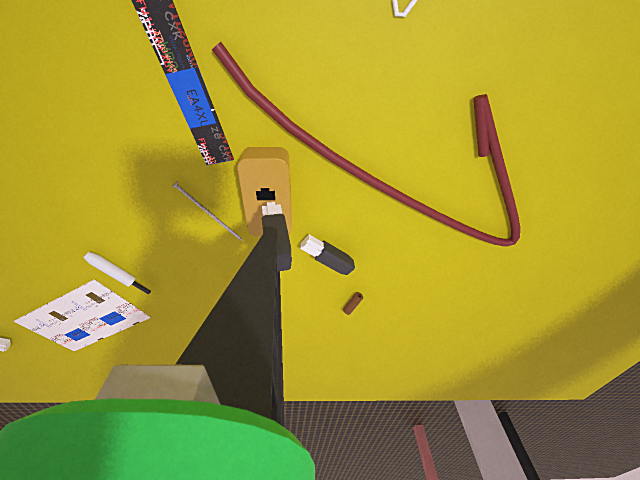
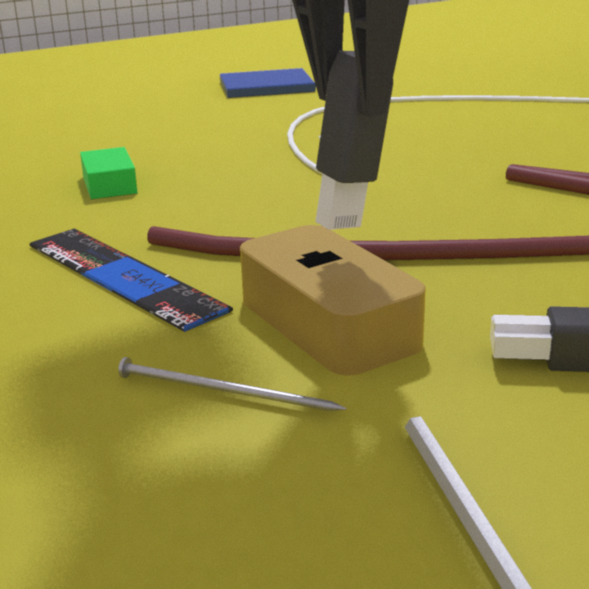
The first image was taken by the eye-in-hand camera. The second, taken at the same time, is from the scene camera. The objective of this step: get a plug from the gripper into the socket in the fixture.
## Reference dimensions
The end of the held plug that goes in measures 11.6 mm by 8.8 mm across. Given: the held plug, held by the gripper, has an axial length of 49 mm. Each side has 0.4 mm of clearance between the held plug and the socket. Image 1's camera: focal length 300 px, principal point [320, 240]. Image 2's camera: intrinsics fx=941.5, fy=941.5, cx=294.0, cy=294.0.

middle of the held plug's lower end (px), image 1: [271, 209]
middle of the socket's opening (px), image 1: [265, 195]
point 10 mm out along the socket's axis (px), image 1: [264, 203]
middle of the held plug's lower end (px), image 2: [338, 224]
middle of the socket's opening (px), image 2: [319, 259]
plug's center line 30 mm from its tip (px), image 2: [354, 123]
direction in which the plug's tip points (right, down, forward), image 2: [-0.13, 0.91, 0.39]
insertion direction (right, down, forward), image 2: [0.03, 0.89, 0.45]
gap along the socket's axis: 11.1 mm
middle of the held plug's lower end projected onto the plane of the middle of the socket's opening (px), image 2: [338, 259]
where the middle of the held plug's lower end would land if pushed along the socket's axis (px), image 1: [272, 200]
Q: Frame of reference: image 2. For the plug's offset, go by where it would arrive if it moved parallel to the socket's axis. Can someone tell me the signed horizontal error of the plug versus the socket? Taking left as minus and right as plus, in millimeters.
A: +5.6 mm
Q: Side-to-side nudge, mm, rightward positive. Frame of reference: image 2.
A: -5.6 mm
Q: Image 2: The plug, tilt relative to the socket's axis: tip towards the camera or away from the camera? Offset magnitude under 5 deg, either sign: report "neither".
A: neither
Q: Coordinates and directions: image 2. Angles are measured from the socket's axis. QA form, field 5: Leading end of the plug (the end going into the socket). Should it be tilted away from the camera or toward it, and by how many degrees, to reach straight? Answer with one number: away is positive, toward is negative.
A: 3.5°
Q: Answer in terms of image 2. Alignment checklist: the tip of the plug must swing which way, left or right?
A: right
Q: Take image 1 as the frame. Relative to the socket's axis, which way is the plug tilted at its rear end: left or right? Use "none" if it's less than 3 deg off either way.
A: right
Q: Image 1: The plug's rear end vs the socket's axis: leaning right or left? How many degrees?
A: right, 9.5 deg
